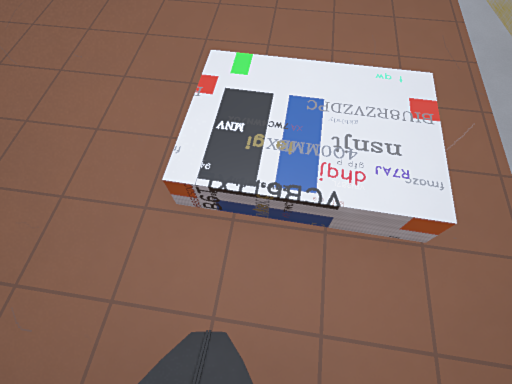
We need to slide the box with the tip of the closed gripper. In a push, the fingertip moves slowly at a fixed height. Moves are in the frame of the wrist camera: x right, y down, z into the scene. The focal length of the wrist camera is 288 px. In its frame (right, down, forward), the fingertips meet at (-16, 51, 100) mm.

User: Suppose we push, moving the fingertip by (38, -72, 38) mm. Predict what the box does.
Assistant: It slides along with almost no turn.

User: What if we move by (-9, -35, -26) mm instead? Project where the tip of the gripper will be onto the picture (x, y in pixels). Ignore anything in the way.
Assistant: (158, 254)
